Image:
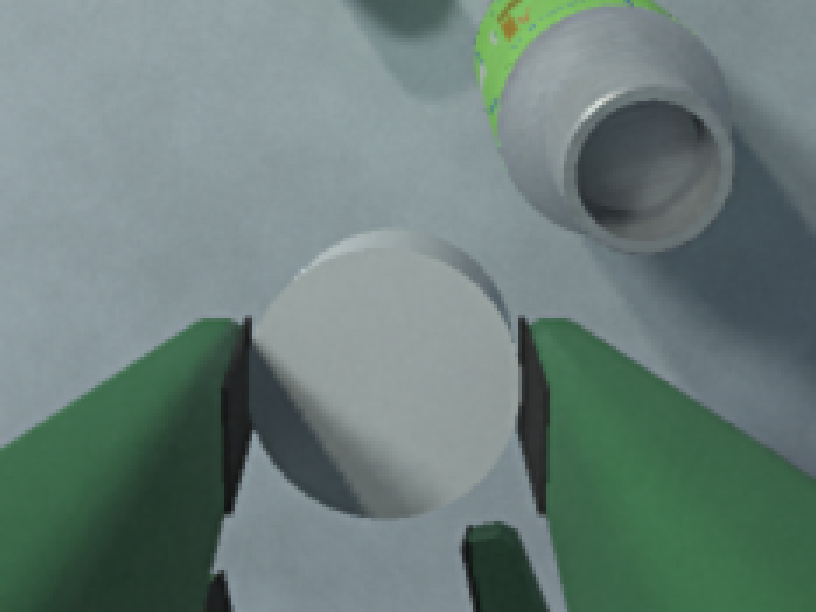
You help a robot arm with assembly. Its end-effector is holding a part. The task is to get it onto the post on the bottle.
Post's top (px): [648, 172]
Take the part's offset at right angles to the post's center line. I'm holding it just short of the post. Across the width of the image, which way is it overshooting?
To the left.
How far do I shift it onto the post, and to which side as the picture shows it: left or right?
43.4 mm to the right
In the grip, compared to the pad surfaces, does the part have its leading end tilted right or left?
Right
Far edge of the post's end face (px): [669, 249]
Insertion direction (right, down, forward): [0.00, -0.32, 0.95]
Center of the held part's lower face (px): [394, 346]
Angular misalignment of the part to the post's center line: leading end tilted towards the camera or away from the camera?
Away
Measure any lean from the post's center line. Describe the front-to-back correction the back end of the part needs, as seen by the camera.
Leaning away from the camera
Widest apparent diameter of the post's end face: 173 px
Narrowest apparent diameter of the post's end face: 161 px
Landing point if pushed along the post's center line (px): [393, 292]
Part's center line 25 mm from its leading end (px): [384, 378]
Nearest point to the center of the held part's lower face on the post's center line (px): [678, 214]
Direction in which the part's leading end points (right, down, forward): [0.06, -0.12, 0.99]
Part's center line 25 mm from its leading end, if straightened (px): [396, 417]
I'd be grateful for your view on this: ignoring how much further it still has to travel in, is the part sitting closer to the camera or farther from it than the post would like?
farther
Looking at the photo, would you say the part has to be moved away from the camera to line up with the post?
No
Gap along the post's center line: 24.1 mm
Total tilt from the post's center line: 12.2°
